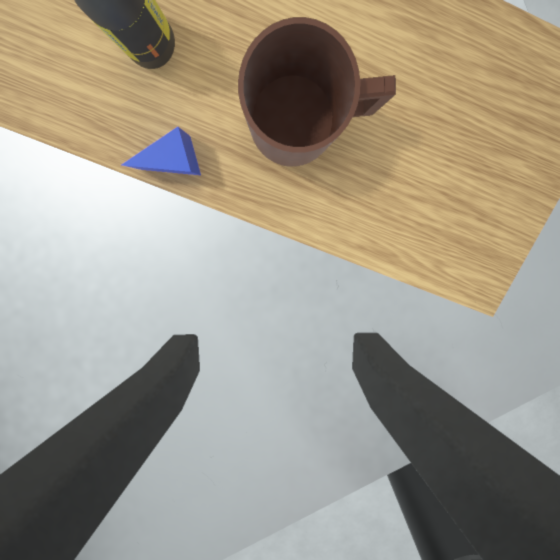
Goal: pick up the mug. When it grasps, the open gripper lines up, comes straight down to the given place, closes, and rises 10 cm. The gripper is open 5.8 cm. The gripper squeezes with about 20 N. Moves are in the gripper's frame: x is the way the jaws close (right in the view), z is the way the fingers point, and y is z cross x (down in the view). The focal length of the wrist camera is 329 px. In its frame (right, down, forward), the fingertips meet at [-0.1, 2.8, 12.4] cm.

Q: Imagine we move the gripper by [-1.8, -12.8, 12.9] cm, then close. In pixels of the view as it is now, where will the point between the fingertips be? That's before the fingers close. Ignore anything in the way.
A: [247, 90]

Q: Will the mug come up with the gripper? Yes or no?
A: Yes

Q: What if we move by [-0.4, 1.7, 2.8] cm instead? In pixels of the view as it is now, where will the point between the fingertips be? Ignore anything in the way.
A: [268, 360]

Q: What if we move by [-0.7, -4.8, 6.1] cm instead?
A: [261, 216]
